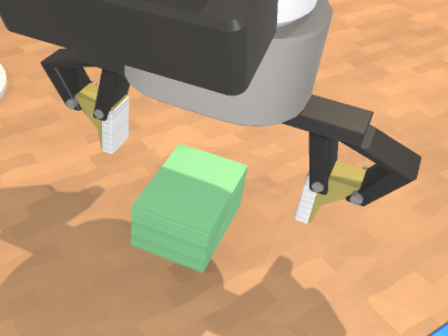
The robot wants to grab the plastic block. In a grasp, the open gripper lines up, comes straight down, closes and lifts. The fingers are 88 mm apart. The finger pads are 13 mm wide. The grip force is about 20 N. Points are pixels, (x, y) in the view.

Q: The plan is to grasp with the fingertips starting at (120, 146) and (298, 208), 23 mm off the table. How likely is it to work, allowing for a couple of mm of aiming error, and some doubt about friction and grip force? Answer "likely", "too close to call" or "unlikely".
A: too close to call
